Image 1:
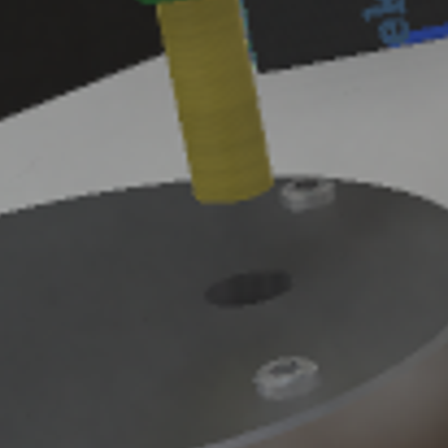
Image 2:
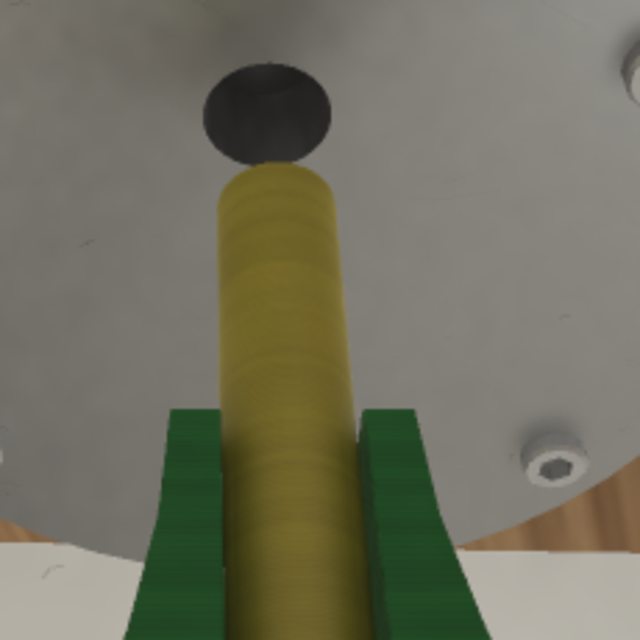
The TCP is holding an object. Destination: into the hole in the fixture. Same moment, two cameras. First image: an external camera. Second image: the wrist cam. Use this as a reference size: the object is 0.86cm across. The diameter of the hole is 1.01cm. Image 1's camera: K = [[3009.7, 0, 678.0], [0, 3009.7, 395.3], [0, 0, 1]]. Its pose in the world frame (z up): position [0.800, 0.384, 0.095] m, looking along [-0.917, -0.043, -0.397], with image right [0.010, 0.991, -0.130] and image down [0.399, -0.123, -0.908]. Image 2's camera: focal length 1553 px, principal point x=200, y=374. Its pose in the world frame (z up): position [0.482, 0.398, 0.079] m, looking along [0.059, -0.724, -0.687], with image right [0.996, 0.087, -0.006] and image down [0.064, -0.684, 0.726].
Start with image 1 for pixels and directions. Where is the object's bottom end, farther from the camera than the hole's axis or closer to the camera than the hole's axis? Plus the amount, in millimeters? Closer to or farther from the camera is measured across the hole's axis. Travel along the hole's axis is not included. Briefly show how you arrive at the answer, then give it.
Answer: Image 1: tip at x=234, y=188, hole at x=249, y=288
Image 2: tip at x=276, y=208, hole at x=267, y=116
Let g be the gap along the axis, d the offset away from image 1's camera, and s the offset to the right in image 1
s ≈ 0.5 mm
In image 1 it looks 10.8 mm out along the axis: 0.94 g + 0.34 d = 10.8
In image 2 it looks 0.4 mm across the axis (right is positive): -1.0 d - 0.04 s = 0.4
Solving: g = 11.6 mm, d = -0.4 mm
=> 0.4 mm closer

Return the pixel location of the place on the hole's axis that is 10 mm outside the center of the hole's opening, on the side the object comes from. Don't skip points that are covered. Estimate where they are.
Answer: x=232, y=202

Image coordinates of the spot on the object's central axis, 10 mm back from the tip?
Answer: x=217, y=100

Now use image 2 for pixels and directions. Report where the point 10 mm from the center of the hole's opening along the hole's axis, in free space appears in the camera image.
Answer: x=270, y=200

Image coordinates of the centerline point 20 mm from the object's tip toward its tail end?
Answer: x=286, y=413

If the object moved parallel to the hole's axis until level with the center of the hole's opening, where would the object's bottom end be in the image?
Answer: x=272, y=110

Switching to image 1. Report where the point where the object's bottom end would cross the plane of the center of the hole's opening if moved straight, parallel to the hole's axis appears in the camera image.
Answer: x=254, y=288
